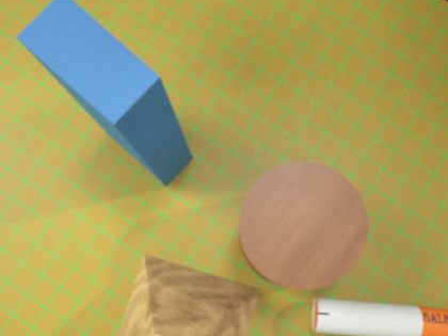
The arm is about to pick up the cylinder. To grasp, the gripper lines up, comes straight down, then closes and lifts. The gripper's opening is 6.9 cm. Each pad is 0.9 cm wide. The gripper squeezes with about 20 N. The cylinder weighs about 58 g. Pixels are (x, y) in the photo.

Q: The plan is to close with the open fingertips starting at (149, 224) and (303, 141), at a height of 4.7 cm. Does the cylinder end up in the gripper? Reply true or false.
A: false
